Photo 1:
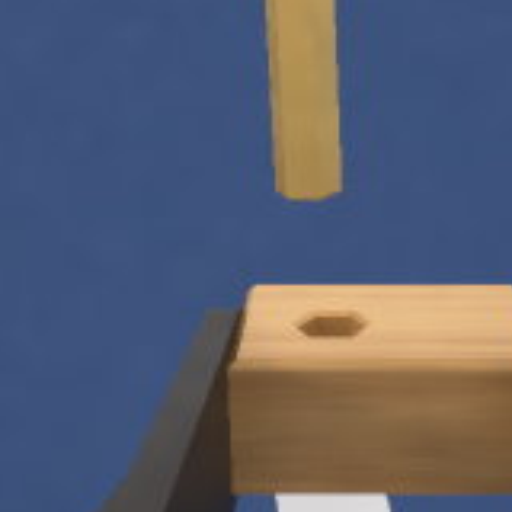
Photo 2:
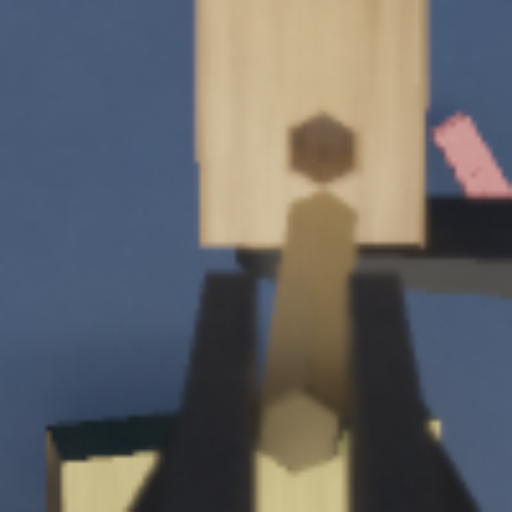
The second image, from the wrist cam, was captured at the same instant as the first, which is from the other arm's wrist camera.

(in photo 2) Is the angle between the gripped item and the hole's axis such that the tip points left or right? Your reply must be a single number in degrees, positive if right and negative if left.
1

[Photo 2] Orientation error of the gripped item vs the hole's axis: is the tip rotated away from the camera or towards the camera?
towards

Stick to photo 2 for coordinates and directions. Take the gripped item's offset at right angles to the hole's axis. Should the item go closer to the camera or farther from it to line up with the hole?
Closer

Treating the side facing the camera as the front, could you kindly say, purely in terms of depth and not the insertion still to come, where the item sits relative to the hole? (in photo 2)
Behind it

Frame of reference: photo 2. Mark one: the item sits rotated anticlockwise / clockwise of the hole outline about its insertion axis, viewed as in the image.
clockwise

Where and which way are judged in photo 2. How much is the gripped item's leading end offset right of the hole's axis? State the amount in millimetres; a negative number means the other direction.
0

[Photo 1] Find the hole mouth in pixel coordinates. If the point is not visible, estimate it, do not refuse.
(331, 323)

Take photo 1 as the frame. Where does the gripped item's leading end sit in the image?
(308, 193)

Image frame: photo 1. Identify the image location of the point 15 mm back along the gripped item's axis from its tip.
(302, 61)

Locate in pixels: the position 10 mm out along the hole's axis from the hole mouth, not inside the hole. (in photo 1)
(330, 242)

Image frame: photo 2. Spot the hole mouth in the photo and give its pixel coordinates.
(322, 151)

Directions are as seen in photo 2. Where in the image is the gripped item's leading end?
(321, 223)

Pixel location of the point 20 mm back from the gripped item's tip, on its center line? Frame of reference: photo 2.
(312, 306)

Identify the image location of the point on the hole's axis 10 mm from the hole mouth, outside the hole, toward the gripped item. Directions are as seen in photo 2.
(321, 181)

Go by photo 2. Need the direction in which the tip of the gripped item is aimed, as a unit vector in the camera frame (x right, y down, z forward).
[0.02, -0.29, 0.96]

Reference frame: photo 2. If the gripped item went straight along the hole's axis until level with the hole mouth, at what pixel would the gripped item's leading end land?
(323, 173)

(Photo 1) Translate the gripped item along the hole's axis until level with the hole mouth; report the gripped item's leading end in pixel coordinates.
(311, 323)

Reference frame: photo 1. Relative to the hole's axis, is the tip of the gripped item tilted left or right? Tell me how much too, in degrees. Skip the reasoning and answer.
2 degrees right
